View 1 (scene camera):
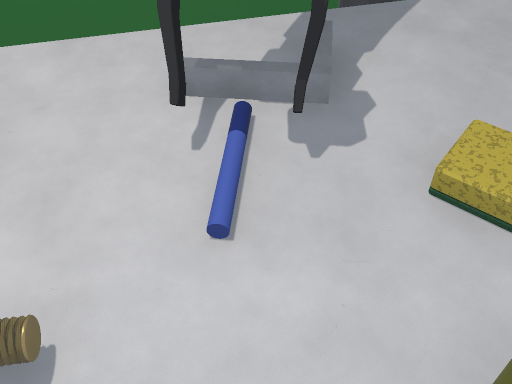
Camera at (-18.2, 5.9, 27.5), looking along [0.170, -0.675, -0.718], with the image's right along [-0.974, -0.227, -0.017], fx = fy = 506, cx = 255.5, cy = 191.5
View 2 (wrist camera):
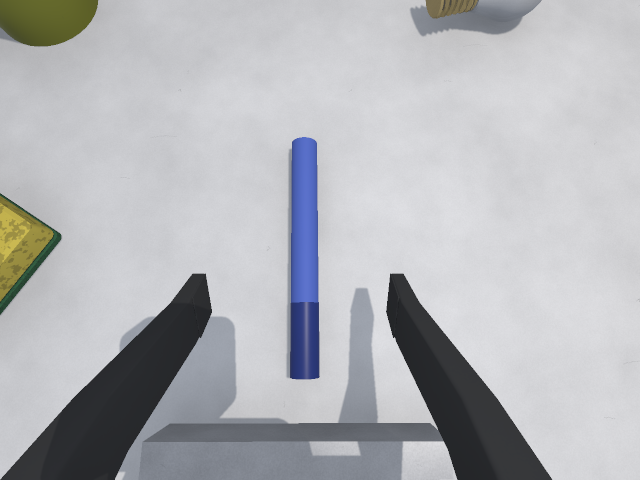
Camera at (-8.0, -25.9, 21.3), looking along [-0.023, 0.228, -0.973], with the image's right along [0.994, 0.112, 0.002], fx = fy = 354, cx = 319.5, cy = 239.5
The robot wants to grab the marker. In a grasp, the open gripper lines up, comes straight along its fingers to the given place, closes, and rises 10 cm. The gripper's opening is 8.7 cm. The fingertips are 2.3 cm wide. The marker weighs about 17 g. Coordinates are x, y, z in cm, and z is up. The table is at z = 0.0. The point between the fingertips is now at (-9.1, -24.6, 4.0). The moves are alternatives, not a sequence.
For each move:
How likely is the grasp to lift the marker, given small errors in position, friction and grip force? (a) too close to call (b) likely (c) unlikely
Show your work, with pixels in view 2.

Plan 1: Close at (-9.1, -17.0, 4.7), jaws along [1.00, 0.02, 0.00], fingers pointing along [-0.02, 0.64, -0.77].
Open fingertips: (232, 136) and (400, 149)
Their height above the table: 4.7 cm
Way in: clear.
Between the pads: nothing. They close 3.2 cm short of it.
Answer: c

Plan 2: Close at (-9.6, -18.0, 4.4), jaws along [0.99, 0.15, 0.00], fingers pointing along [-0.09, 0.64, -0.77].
Open fingertips: (220, 166) and (388, 161)
Their height above the table: 4.4 cm
Way in: clear.
Between the pads: nothing. They close 2.7 cm short of it.
Answer: c

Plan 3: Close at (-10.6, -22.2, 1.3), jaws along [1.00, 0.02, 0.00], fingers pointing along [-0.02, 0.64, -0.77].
Open fingertips: (206, 245) and (356, 258)
Their height above the table: 1.3 cm
Way in: clear.
The fingers overlap it by 1.4 cm from their tips.
Width at the pads: 1.5 cm
Once gripped, the pads press on it head-on.
Weight: about 17 g
Center of mass: (304, 252)
The pads can hold that.
Answer: b

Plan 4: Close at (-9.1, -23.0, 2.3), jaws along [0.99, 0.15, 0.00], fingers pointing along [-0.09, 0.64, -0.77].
Open fingertips: (224, 269) and (384, 264)
Their height above the table: 2.3 cm
Way in: clear.
The fingers overlap it by 0.1 cm from their tips.
They meet a corner or a slope.
That's too steep for friction to hold.
Answer: c
